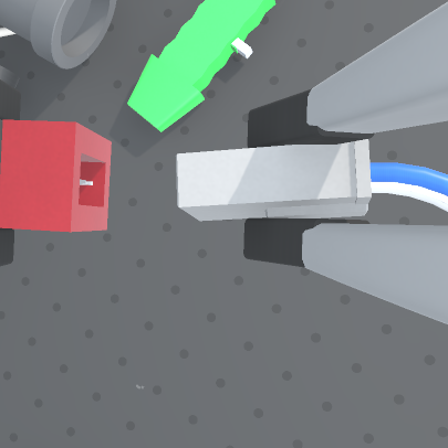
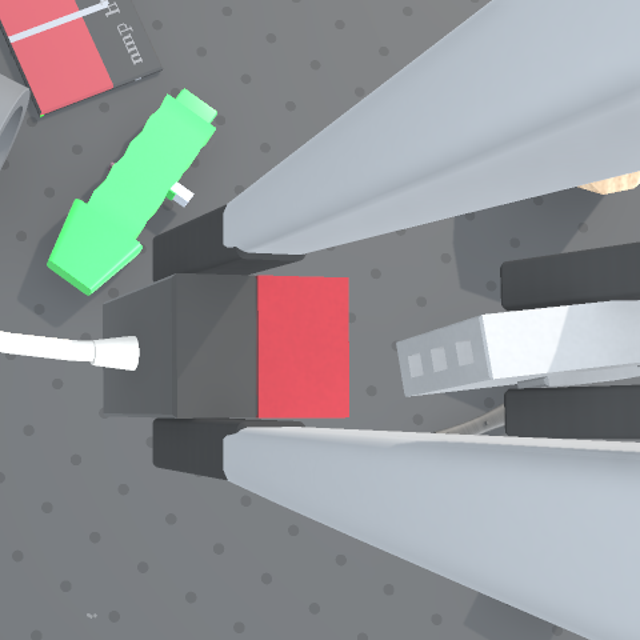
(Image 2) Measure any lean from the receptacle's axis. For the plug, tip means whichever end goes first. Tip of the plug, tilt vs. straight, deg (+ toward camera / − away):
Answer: -4°
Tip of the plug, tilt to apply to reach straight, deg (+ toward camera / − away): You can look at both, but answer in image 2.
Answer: 4°
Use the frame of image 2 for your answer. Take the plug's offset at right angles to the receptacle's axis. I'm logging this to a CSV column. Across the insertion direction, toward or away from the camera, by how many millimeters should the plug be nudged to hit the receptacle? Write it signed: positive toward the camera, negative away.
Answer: -8.2
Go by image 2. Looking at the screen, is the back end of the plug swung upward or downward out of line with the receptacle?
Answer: upward
